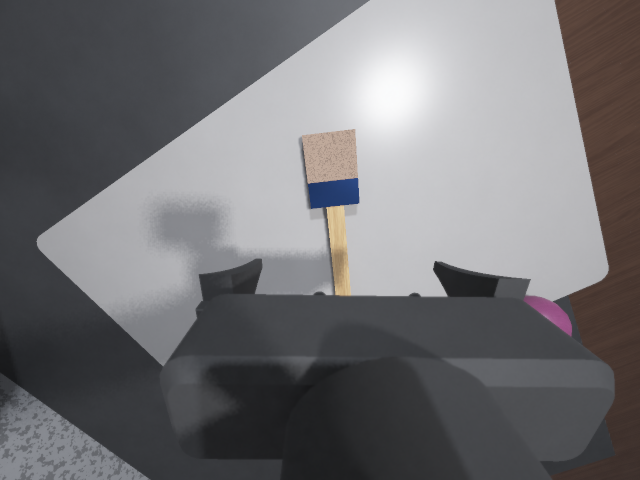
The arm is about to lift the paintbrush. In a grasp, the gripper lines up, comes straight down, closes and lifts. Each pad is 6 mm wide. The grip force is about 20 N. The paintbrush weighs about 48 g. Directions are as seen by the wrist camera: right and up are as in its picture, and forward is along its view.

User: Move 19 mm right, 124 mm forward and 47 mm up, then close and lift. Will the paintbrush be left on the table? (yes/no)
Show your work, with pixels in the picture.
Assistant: Open fingertips: (306, 208) and (399, 209)
Their height above the table: 6 mm
Way in: clear.
The fingers overlap it by 7 mm from their tips.
Width at the pads: 33 mm
Once gripped, the pads press on it head-on.
Weight: about 48 g
Center of mass: (335, 208), 7 mm horizontally from the middle of where it's gripped
The pads can hold that.
Answer: no

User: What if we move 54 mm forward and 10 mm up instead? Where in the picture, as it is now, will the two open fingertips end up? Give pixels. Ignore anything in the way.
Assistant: (277, 244) and (403, 246)

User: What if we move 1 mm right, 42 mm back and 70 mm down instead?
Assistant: (240, 443) and (481, 445)

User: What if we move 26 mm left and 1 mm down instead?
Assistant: (217, 264) and (389, 267)

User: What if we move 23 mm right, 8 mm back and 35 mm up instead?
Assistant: (300, 200) and (481, 203)

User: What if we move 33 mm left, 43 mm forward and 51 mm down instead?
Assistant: (231, 326) and (364, 327)

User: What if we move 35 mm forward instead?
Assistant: (273, 258) and (411, 260)

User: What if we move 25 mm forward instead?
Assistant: (270, 259) and (416, 261)

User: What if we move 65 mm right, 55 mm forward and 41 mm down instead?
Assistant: (360, 308) and (484, 310)
